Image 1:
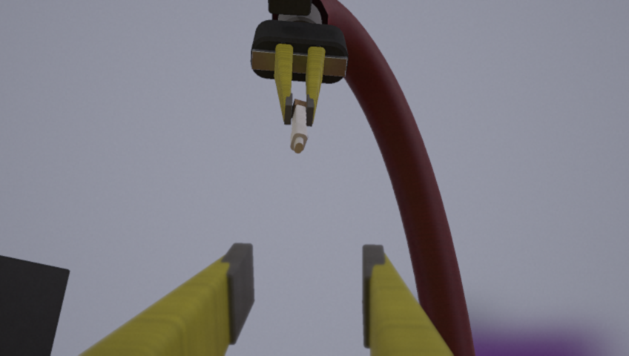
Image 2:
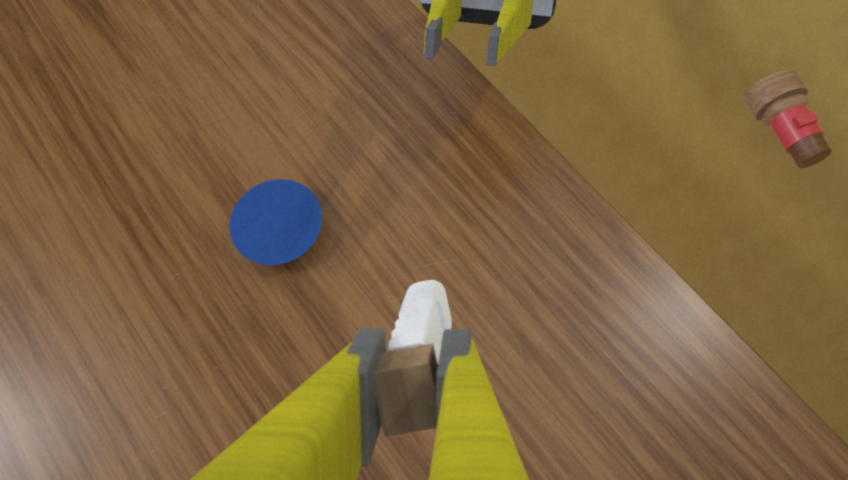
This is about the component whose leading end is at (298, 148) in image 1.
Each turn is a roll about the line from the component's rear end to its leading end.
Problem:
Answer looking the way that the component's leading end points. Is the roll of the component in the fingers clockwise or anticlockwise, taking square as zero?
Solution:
Anticlockwise
